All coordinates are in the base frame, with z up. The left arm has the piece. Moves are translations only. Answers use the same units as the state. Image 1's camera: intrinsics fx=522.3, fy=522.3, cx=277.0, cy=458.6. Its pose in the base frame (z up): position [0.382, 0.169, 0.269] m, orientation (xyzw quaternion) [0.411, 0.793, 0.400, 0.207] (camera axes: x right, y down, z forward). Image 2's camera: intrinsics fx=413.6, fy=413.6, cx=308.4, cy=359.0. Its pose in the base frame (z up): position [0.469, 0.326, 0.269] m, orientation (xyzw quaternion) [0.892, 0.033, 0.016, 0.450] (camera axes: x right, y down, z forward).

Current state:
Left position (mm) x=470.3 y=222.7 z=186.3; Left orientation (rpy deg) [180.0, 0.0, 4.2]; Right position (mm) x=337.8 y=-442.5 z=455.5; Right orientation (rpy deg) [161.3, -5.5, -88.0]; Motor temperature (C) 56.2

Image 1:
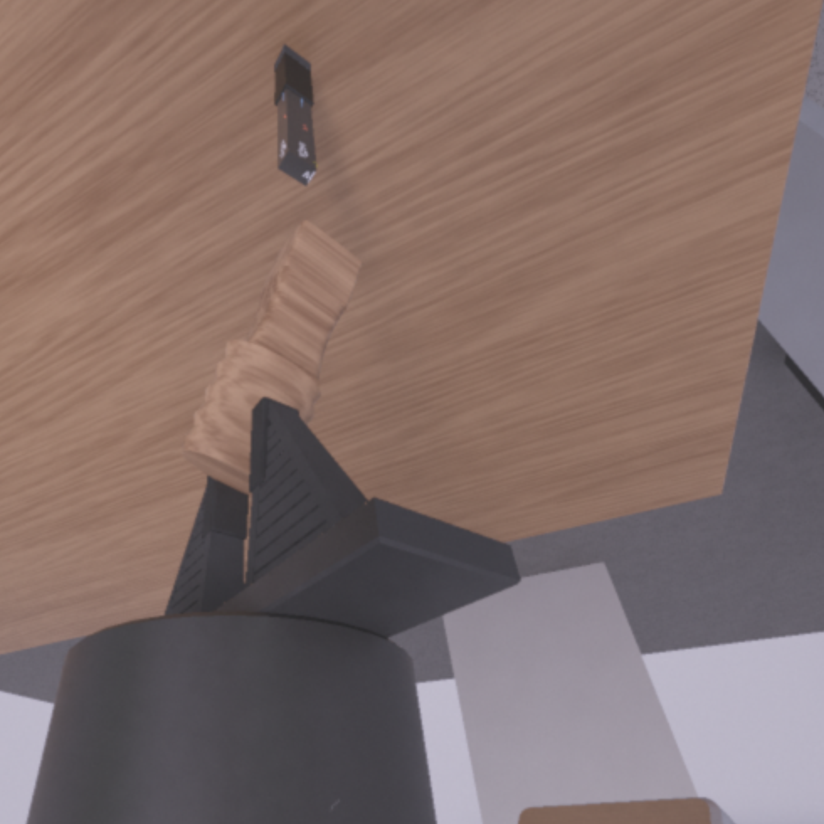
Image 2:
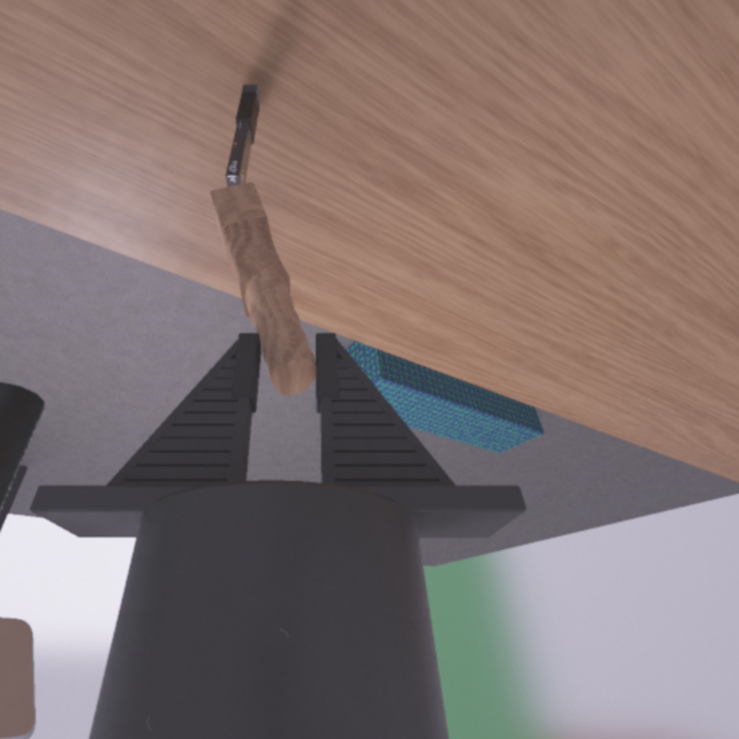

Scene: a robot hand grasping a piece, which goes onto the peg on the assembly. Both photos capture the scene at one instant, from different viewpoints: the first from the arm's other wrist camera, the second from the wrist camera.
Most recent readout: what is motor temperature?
56.2 C
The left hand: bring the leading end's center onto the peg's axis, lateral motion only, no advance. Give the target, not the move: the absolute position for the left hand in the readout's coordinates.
x=465.6 y=211.5 z=186.3
